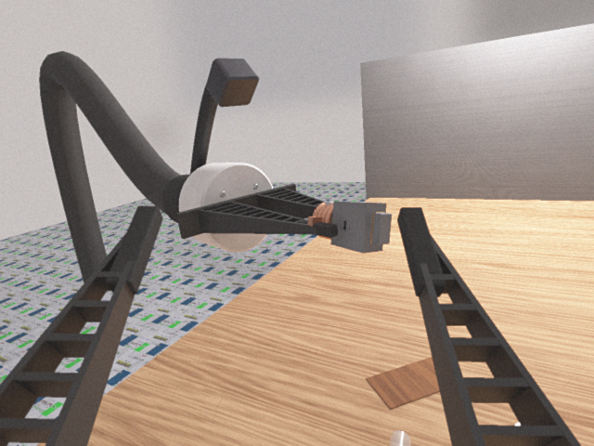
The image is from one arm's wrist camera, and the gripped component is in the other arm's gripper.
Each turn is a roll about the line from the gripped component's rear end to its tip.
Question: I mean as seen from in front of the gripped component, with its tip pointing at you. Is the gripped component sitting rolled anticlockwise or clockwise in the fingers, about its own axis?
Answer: Clockwise
